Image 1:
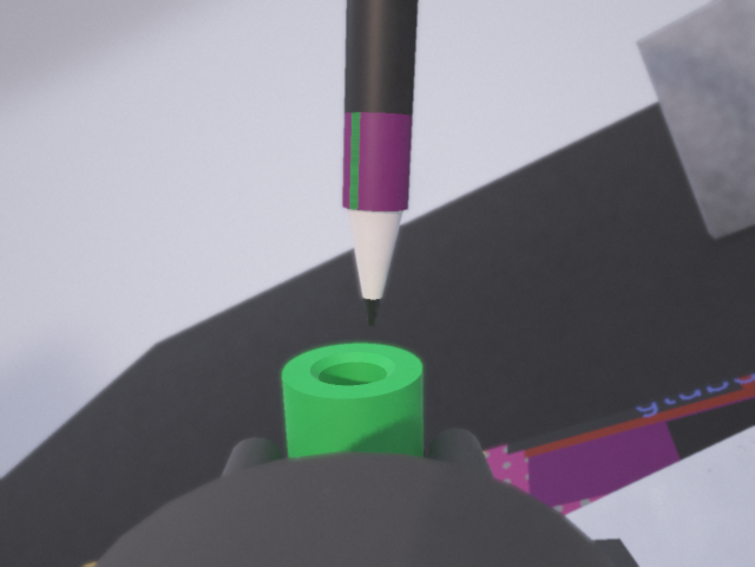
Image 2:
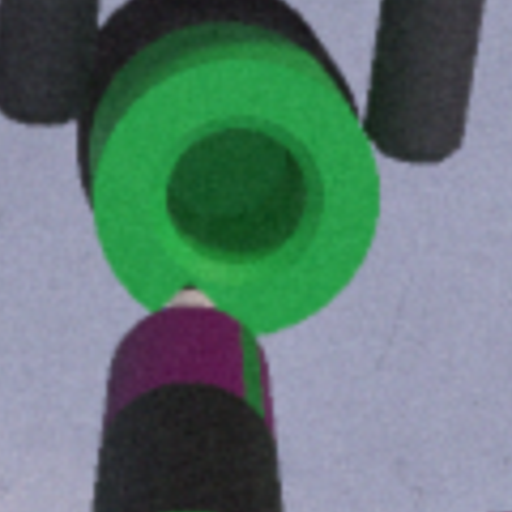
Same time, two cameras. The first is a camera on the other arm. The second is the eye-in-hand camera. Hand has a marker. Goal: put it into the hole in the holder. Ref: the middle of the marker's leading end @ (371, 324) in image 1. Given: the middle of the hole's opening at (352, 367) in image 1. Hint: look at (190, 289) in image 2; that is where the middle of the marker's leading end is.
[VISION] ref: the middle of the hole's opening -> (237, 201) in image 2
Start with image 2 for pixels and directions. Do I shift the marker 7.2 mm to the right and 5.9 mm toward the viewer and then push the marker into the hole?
No. Tilt the marker's back end 4 degrees to the right, pivoting on its leading end. Then make that move, and slide it straight in.
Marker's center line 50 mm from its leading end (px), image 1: (379, 99)
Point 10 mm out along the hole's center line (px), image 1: (350, 324)
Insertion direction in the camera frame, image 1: [0.03, 0.97, 0.24]
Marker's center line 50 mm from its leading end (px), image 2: (188, 482)
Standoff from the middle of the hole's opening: 7.0 mm
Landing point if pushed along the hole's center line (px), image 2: (186, 269)
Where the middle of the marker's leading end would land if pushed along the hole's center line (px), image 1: (372, 353)

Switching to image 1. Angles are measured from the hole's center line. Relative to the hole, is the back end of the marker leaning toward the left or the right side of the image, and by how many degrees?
Toward the right side, 4 degrees

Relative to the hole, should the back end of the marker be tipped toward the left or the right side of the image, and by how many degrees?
Toward the left side, 4 degrees
